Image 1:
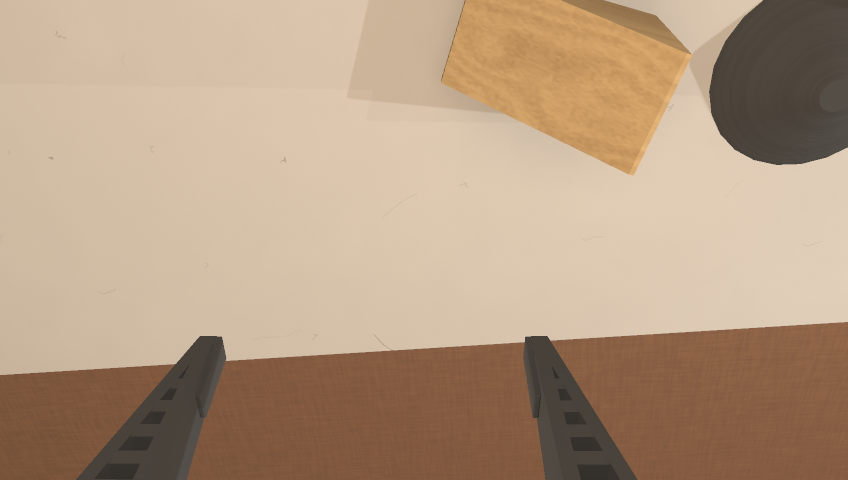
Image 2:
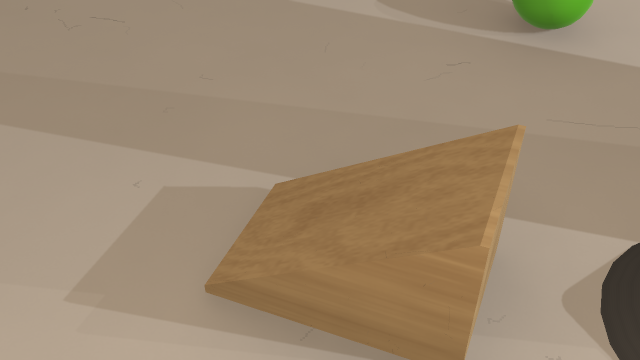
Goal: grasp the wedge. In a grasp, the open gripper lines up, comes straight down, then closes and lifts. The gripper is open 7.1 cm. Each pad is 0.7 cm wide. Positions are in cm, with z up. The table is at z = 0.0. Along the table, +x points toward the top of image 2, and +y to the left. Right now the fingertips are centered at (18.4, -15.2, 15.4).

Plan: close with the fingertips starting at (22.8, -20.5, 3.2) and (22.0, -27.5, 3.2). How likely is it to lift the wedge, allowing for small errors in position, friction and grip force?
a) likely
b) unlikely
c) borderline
b
